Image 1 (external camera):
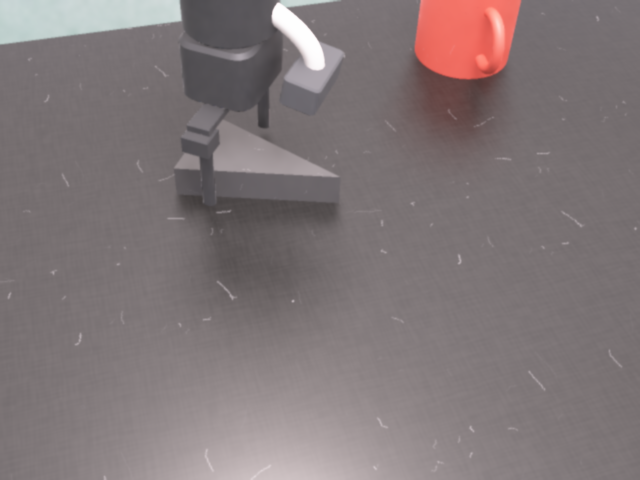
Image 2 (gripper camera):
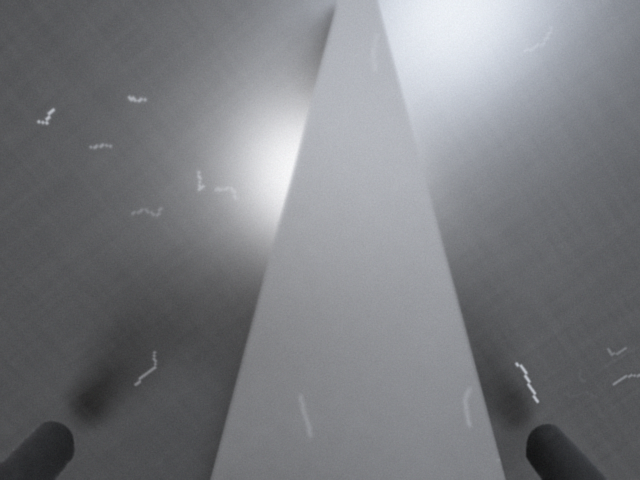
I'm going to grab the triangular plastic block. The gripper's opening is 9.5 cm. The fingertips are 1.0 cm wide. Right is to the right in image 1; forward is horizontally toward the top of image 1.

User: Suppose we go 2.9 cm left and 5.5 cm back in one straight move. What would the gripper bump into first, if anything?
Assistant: The triangular plastic block
